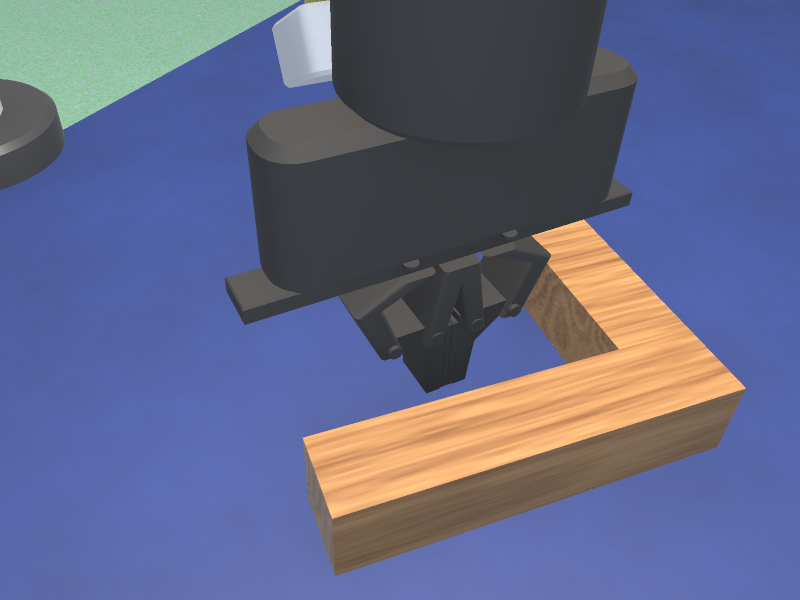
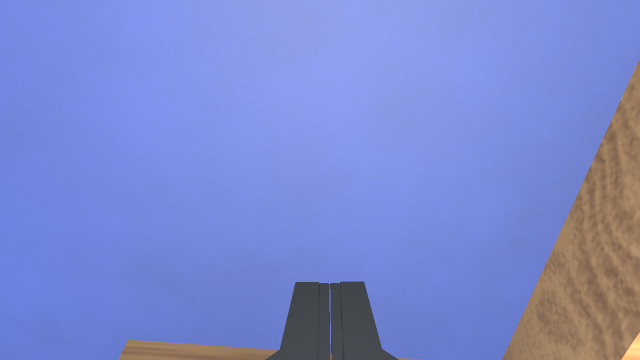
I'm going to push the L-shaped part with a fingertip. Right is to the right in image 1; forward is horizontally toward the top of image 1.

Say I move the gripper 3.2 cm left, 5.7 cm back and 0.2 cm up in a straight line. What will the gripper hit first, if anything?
The L-shaped part
